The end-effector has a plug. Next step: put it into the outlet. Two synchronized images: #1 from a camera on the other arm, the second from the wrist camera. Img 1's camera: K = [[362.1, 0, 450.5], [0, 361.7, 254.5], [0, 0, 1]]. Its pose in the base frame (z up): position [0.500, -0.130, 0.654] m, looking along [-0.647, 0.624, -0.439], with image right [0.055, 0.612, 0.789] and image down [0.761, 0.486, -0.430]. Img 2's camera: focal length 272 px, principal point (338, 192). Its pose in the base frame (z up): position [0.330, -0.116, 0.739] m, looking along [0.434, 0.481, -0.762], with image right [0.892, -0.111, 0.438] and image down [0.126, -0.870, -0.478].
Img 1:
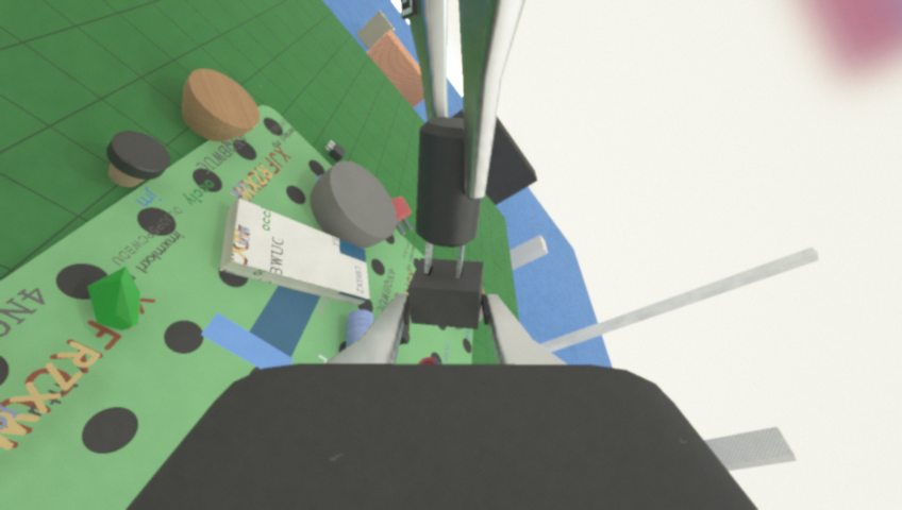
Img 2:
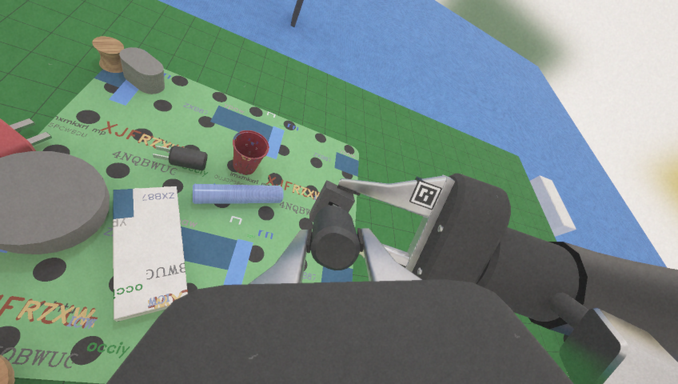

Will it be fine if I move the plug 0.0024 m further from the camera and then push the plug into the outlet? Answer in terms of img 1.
No. Tilt the plug's rear end 5 deg to the left, pivoting on its leading end. Then make that move, and guide it straight in.
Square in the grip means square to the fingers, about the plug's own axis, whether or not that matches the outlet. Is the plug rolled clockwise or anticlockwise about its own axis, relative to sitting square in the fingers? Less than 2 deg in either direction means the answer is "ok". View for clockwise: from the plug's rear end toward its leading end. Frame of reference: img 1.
clockwise
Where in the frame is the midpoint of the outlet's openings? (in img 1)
(444, 271)
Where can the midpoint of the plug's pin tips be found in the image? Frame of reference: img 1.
(442, 272)
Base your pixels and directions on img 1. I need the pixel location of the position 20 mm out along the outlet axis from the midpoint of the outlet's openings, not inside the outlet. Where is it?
(442, 227)
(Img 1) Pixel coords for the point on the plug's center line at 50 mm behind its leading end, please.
(453, 147)
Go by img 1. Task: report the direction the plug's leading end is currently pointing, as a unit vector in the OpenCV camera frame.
[-0.08, 0.87, 0.48]
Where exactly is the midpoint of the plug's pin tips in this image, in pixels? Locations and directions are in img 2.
(332, 214)
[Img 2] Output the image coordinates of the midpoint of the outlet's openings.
(329, 212)
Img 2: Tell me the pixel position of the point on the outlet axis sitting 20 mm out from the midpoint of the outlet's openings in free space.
(329, 224)
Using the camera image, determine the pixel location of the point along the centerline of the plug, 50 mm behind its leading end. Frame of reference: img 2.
(335, 244)
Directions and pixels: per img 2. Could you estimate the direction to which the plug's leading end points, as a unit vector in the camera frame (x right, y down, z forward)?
[-0.05, -0.23, 0.97]
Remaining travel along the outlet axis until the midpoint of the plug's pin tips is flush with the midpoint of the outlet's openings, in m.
0.0011 m
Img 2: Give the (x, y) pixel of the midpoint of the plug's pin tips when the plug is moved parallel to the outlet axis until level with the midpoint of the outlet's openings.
(332, 213)
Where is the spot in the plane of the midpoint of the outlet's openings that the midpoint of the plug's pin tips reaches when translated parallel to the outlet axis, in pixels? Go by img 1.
(443, 274)
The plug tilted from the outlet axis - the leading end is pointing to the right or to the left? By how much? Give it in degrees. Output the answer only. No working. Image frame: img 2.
left, 1 deg
